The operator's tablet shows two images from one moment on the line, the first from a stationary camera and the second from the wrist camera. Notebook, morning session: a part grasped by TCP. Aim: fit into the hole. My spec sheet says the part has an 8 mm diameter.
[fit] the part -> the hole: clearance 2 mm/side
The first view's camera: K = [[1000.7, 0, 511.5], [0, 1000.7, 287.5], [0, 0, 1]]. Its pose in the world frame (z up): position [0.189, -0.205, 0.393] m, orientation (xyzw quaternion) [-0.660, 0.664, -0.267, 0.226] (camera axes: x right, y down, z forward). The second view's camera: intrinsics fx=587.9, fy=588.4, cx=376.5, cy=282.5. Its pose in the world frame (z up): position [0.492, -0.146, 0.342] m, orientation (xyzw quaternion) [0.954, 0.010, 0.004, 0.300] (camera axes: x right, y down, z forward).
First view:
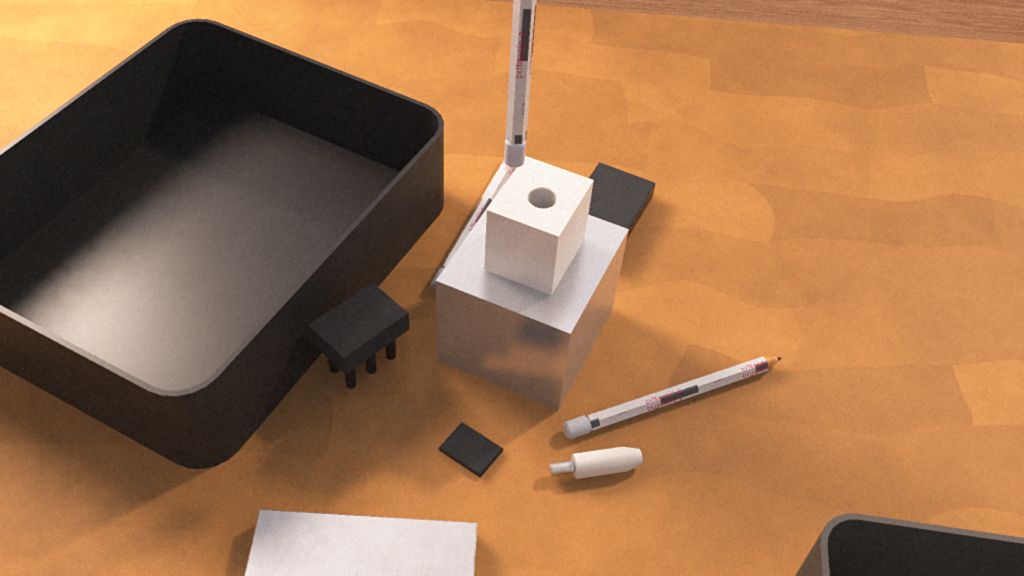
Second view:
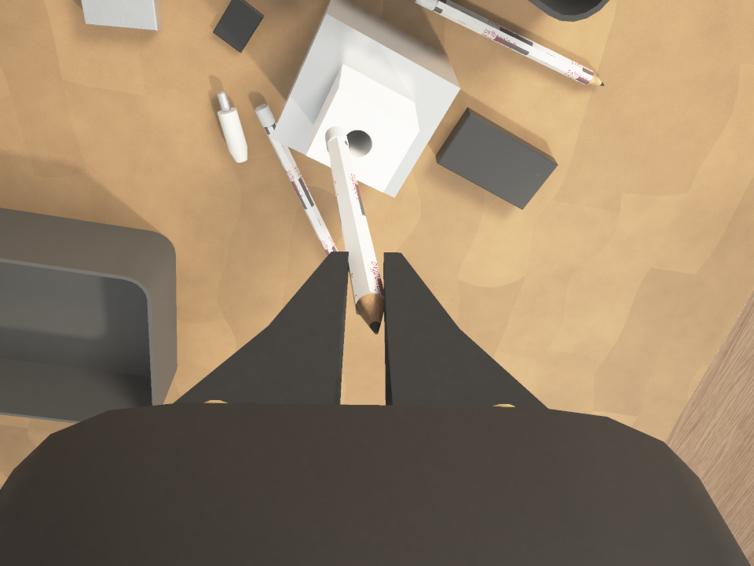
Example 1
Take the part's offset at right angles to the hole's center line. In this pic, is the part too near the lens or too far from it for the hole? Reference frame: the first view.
Too near

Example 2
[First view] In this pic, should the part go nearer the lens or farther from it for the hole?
Farther

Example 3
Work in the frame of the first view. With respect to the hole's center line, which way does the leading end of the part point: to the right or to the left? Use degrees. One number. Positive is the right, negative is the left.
0

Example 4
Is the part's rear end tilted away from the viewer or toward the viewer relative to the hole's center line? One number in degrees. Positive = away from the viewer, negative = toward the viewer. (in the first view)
8

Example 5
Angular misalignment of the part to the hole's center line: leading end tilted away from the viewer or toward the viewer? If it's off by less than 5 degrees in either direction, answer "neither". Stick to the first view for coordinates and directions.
toward
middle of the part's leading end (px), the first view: [514, 163]
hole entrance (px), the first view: [542, 197]
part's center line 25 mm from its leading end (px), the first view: [517, 107]
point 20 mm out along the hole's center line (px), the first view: [546, 161]
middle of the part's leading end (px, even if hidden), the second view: [335, 135]
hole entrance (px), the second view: [357, 144]
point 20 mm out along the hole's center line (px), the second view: [356, 163]
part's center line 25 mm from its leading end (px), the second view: [341, 163]
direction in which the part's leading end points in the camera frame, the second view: [-0.13, -0.57, 0.81]
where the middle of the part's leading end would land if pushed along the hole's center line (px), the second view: [338, 112]
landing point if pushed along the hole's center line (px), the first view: [510, 210]
